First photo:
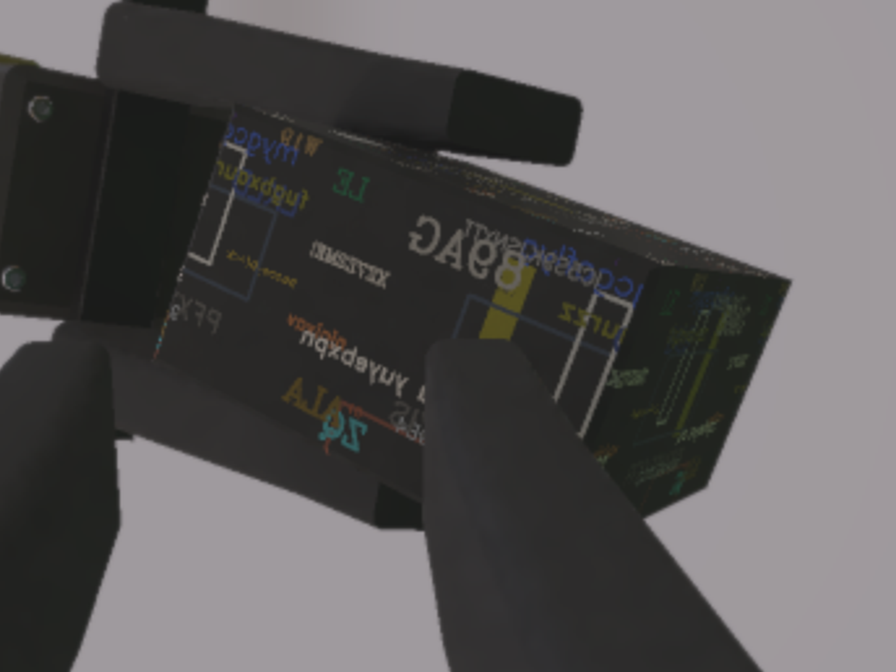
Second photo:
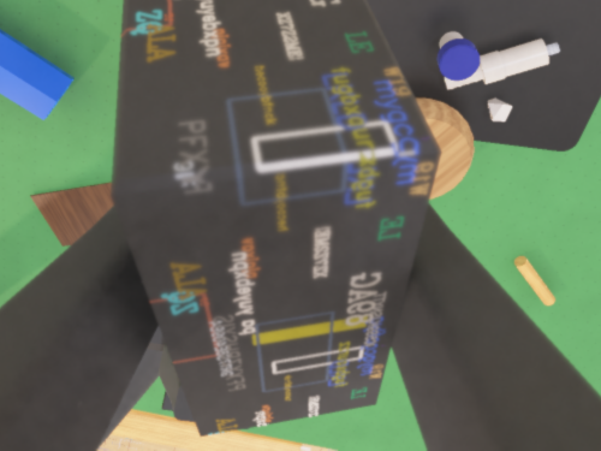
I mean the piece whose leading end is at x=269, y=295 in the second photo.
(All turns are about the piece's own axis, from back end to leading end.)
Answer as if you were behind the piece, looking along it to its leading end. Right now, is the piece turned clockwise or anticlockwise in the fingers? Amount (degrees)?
10° anticlockwise
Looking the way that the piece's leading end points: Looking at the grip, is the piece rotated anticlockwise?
Yes
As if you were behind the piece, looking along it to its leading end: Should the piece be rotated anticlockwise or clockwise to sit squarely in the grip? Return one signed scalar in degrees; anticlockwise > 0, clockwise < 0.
-10
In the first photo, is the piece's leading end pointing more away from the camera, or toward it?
Toward
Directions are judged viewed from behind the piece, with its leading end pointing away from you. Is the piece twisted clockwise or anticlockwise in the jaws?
Anticlockwise
